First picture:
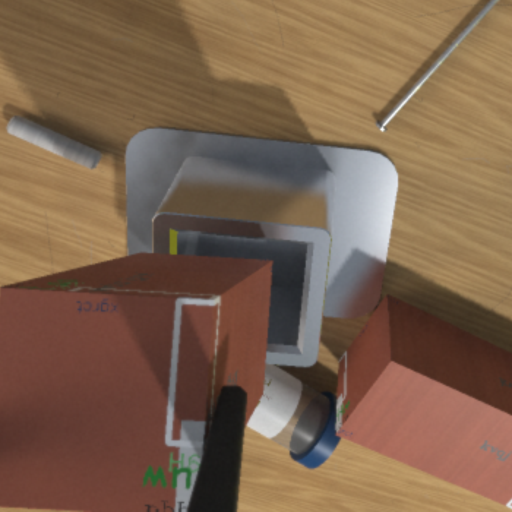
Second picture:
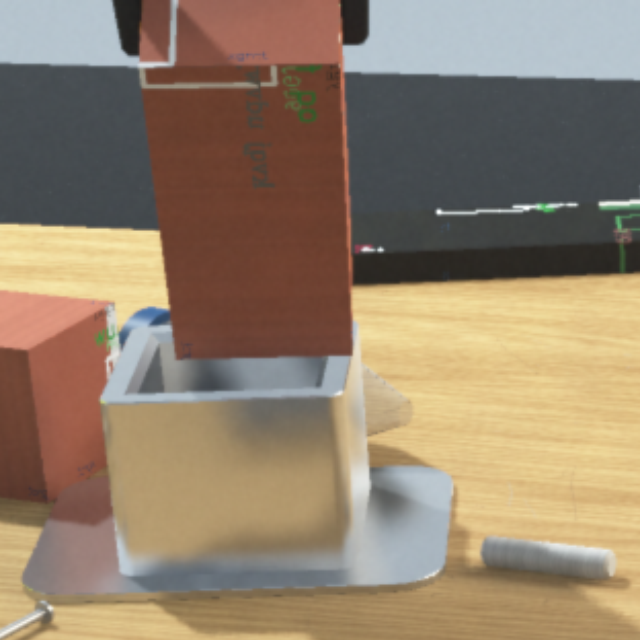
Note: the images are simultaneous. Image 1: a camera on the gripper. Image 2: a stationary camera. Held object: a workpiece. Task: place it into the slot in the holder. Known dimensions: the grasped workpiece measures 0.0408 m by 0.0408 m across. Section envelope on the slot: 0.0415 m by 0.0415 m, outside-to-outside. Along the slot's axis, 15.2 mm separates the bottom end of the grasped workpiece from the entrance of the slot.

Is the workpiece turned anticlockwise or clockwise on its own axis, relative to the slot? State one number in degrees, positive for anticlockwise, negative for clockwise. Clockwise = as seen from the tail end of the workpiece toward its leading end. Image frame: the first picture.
3

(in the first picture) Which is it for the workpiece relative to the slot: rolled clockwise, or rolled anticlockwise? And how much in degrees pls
anticlockwise, 3 degrees

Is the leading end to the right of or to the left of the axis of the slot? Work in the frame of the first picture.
left

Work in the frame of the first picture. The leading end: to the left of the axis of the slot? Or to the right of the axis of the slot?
left

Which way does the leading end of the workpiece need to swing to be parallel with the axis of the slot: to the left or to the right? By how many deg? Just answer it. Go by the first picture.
left, 9 degrees

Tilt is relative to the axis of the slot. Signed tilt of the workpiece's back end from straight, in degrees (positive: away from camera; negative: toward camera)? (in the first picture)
-26°
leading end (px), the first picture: (202, 322)
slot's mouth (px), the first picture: (239, 294)
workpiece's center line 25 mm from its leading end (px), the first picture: (181, 338)
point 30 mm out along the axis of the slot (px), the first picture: (222, 355)
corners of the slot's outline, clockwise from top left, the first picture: (175, 234), (307, 247), (296, 349), (174, 339)
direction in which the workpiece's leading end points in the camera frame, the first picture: [-0.02, 0.05, 1.00]
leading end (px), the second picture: (265, 294)
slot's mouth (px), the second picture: (233, 359)
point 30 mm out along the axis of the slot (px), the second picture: (221, 234)
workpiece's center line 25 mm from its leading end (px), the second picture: (258, 214)
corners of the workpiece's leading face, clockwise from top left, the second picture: (180, 235), (350, 231), (353, 356), (175, 360)
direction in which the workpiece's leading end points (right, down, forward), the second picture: [-0.02, 0.56, 0.83]
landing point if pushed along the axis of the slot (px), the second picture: (270, 357)
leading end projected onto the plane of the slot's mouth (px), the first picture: (211, 293)
